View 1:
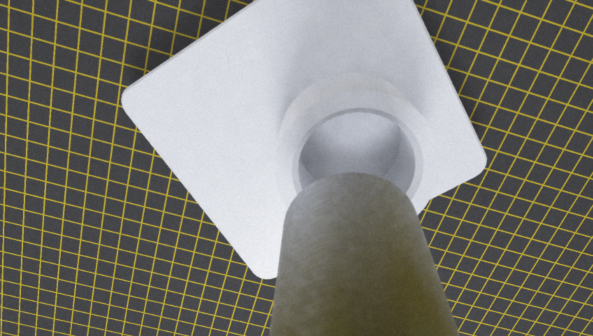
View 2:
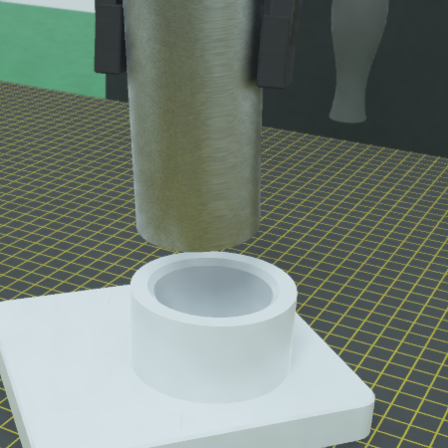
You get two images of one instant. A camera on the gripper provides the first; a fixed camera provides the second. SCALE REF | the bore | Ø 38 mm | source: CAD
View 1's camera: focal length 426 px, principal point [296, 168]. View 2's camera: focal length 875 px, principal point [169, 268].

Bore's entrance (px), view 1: [357, 171]
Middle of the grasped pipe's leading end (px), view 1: [350, 230]
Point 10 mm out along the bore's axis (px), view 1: [361, 185]
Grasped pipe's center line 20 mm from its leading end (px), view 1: [355, 282]
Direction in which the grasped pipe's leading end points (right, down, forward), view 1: [0.05, -0.48, 0.88]
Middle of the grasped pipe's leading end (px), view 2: [198, 222]
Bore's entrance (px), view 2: [213, 285]
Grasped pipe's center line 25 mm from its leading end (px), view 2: [196, 144]
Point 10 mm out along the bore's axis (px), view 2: [214, 256]
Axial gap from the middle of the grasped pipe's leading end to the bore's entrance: 24 mm
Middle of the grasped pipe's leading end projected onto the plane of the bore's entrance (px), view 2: [195, 293]
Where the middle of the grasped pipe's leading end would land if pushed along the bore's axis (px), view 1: [342, 191]
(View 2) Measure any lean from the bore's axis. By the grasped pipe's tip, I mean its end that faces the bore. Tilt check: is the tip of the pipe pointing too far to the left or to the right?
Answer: right
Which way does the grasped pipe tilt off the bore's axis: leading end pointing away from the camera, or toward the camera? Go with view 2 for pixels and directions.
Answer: Away
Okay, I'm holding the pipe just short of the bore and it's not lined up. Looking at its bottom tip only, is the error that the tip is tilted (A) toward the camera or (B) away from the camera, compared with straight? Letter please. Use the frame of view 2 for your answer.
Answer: B
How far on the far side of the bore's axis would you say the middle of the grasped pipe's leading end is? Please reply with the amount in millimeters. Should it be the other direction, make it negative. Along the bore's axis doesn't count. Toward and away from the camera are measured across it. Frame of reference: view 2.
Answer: -6
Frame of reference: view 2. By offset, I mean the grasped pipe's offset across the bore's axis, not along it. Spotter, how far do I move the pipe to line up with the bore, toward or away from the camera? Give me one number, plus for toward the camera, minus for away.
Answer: -6 mm
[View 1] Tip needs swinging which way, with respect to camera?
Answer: Away from the camera.
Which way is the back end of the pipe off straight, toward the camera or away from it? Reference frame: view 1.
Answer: Away from the camera, by 4.3°.
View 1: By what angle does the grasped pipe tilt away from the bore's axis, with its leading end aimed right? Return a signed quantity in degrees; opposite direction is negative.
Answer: 3.5
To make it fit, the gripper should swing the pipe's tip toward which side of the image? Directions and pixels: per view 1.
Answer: Left
